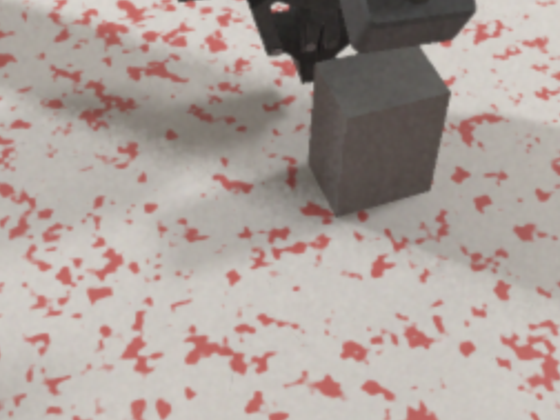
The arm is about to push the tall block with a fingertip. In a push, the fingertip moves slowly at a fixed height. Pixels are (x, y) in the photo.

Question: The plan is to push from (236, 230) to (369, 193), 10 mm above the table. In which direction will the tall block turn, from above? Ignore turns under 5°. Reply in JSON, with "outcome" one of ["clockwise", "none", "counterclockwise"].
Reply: {"outcome": "counterclockwise"}
